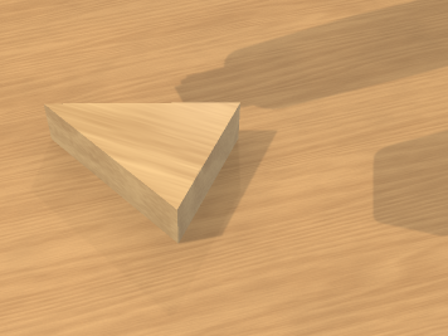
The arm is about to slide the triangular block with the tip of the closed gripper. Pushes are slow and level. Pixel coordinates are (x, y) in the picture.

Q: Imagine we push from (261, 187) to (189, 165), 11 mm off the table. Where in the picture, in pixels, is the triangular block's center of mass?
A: (153, 153)

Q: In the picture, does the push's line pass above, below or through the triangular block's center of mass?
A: Through it

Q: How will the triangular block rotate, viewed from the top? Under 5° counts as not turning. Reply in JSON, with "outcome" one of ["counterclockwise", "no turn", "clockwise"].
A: {"outcome": "no turn"}
